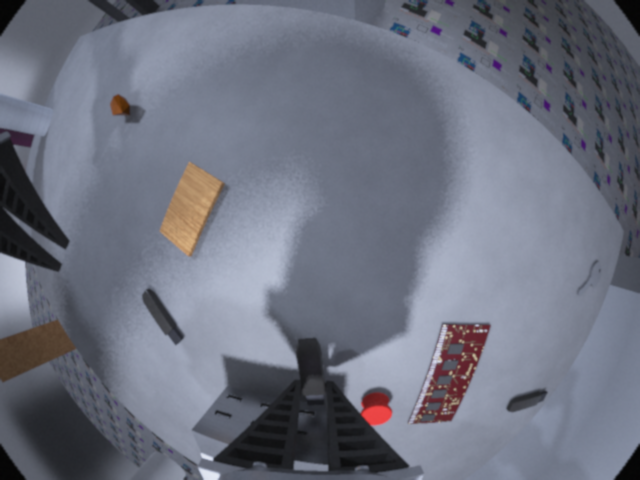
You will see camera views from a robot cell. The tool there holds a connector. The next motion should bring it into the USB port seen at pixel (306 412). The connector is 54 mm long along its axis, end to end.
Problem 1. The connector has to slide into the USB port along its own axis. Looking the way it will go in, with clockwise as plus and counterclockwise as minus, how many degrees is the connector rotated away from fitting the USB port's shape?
-8°

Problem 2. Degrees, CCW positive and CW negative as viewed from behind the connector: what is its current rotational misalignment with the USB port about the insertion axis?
8°

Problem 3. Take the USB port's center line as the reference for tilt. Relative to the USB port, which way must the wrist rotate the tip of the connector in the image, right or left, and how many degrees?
Left, 7 degrees

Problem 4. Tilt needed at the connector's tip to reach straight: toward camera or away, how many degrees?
Toward, 3°

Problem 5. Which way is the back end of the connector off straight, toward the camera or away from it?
Toward the camera, by 3°.

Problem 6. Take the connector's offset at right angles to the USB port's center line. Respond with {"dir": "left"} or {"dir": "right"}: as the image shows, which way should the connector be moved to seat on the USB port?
{"dir": "left"}

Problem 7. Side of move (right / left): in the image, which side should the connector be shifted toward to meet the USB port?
Left
